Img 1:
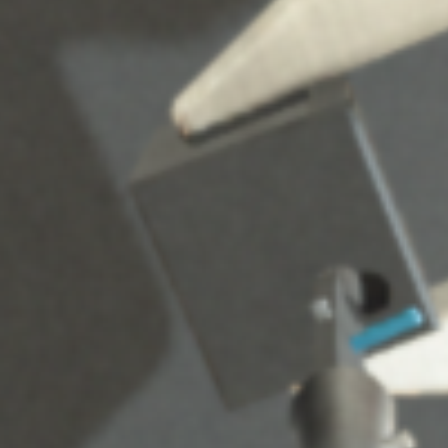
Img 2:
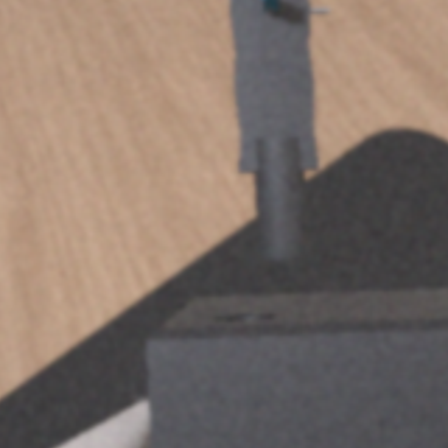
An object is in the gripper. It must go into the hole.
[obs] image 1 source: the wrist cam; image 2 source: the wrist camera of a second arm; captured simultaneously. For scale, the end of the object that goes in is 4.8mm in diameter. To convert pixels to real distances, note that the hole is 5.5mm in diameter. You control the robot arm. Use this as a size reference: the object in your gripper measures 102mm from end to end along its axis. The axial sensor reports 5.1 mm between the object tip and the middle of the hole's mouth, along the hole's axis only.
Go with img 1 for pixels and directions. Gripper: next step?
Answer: Swing the object's tail end 2° toward the top of the picture, pivoting on its tip. Move the object 3.5 mm to the right and 2.5 mm toward the bottom of the picture. Then push it straight in.
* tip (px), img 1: [338, 285]
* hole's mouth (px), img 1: [367, 294]
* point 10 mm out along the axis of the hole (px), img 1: [371, 316]
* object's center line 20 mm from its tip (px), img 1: [340, 339]
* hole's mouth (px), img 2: [245, 317]
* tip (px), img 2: [284, 258]
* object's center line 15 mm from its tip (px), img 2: [275, 100]
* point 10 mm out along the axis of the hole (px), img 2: [241, 208]
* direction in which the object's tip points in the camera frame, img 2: [0.06, 1.00, 0.00]
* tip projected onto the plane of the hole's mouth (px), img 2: [285, 312]
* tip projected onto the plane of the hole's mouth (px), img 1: [337, 274]
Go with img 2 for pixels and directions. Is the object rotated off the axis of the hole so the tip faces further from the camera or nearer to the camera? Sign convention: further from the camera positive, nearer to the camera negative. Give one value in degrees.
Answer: -2
